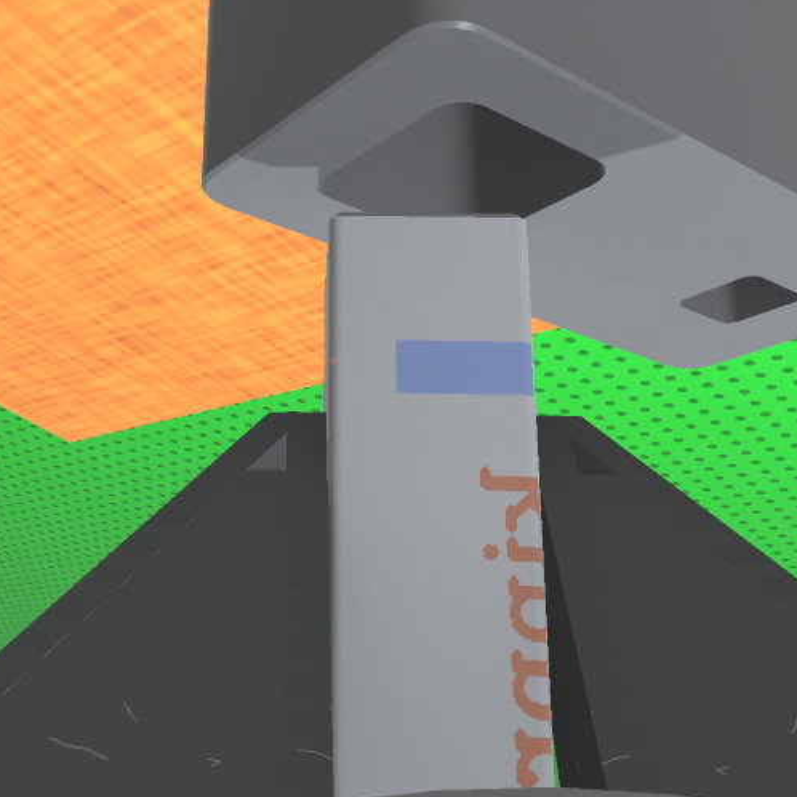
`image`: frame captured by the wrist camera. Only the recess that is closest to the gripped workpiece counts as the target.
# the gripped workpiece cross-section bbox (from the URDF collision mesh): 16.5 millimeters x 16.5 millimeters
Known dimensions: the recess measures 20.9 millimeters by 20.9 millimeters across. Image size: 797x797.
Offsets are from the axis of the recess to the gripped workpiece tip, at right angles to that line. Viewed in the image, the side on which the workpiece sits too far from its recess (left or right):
Left
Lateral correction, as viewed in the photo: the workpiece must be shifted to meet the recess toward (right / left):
Right
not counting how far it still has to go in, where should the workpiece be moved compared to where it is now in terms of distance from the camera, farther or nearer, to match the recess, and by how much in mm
farther, 5 mm
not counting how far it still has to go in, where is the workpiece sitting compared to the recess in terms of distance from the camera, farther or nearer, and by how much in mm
nearer, 5 mm
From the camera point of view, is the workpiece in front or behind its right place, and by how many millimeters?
In front, 5 mm
